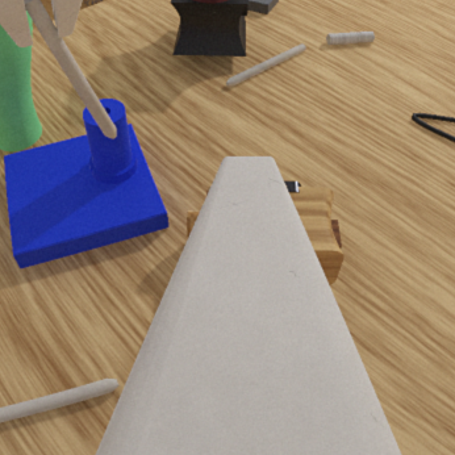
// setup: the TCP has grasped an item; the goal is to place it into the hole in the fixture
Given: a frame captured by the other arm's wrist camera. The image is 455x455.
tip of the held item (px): [113, 136]
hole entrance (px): [103, 111]
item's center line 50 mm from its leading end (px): [58, 48]
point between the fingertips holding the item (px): [45, 37]
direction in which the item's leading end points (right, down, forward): [0.20, 0.59, 0.78]
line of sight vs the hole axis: 53.0°
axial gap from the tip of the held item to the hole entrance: 1.7 mm
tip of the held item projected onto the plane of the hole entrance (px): [113, 139]
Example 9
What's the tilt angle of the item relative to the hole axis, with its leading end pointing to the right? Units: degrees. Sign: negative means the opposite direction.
16.5
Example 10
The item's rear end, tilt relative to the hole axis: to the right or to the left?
left
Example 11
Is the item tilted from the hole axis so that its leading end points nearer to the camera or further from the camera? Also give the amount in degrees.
further, 5.1°
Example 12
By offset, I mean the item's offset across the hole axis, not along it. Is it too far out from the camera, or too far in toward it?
Too far in toward the camera, 20.2 mm.
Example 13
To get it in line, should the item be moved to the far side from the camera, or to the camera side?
To the far side from the camera, 20.2 mm.
